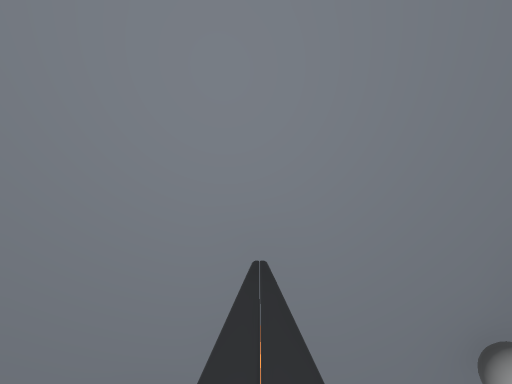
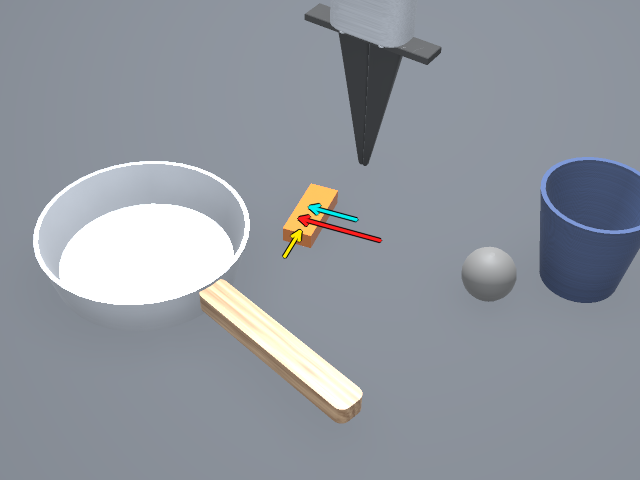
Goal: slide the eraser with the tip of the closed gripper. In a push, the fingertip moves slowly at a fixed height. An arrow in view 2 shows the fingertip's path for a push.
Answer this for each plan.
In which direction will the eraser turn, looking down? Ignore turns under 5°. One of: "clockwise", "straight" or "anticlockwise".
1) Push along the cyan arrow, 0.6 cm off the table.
anticlockwise
